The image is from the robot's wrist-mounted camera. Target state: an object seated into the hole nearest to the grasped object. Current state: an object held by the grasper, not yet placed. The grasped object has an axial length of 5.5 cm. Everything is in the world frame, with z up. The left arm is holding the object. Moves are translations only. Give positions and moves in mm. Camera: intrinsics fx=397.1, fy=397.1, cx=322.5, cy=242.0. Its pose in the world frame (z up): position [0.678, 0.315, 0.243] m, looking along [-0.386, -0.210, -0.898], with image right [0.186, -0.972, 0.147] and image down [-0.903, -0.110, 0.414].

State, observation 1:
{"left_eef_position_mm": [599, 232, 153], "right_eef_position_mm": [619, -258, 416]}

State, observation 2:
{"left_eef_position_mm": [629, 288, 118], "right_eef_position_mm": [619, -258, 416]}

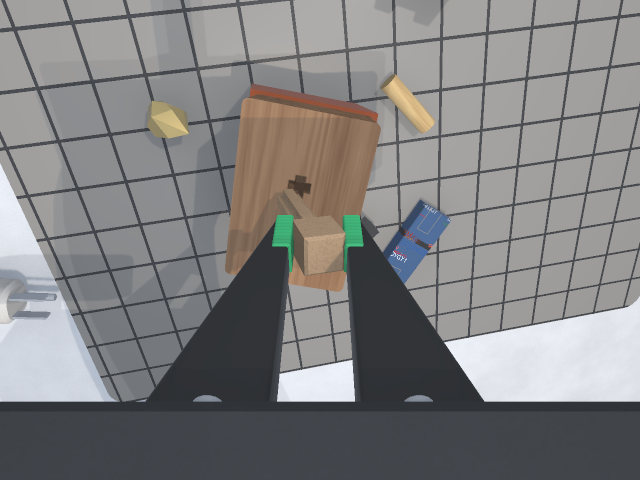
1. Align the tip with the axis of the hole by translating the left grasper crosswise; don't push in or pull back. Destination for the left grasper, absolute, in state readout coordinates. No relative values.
[633, 284, 119]

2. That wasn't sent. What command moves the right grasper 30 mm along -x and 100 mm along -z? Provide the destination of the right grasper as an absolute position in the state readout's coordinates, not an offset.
[589, -258, 316]
